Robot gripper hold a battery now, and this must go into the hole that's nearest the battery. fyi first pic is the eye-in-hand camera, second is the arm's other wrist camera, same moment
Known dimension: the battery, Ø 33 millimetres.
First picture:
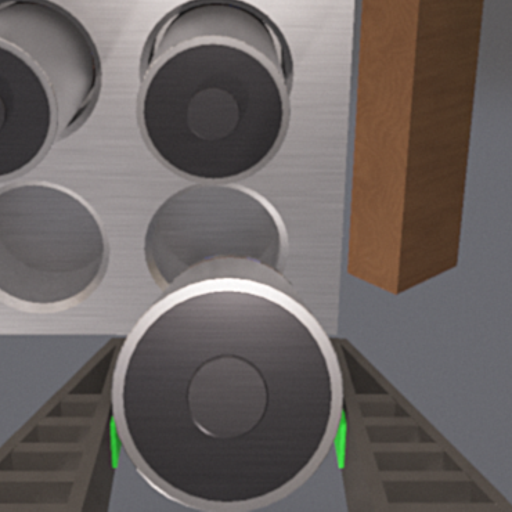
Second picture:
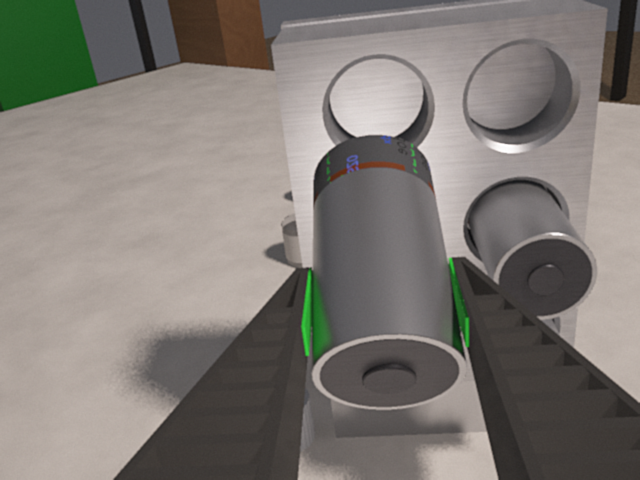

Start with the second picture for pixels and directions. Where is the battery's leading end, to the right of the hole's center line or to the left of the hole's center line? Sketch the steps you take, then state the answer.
Tip at (371, 179), hole at (378, 111)
Gap along the axis ≈ 52.0 mm
Pushed straight in, it lands at (367, 124)
Its miss has a component of 11.6 px left
Scale that way ≈ 2.81 px/mm
Offset = 11.6 / 2.81 = 4.1 mm
Answer: left
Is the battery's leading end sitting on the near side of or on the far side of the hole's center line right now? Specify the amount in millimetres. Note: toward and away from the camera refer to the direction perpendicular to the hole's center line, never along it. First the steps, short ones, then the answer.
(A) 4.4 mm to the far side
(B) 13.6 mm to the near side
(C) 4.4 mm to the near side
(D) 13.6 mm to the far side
The second picture: tip at (371, 179), hole at (378, 111)
The first picture: tip at (230, 330), hole at (216, 249)
Let g be the gap along the axis, d the offset away from the second picture's camera, and s the offset to the right in the second picture
s ≈ -4.1 mm
In the second picture it looks 18.3 mm out along the axis: 0.27 g + 0.96 d + 0.03 s = 18.3
In the first picture it looks 17.3 mm out along the axis: 0.41 g - 0.91 d + 0.06 s = 17.3
Solving: g = 52.6 mm, d = 4.4 mm
Answer: A
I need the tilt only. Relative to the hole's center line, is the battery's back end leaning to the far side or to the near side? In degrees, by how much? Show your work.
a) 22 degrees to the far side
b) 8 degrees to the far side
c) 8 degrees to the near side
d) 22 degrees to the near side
If it were straight, the battery would be seen about 22° from end-on
It's seen about 44° from end-on
Its back end leans 44 - 22 = 22° to the far side, so its tip points to the near side
Answer: a
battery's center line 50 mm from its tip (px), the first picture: (228, 379)
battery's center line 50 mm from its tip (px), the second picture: (385, 332)
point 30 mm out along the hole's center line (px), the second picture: (381, 138)
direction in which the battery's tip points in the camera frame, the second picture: [0.00, -0.74, 0.67]
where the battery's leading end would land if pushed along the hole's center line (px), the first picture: (231, 234)
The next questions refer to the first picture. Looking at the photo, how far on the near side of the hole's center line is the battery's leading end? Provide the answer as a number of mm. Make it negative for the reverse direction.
+4.5
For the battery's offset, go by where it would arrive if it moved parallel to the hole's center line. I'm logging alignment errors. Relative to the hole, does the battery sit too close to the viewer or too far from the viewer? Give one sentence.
It sits too close to the viewer.
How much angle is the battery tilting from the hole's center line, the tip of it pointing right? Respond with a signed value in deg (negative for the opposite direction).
+1
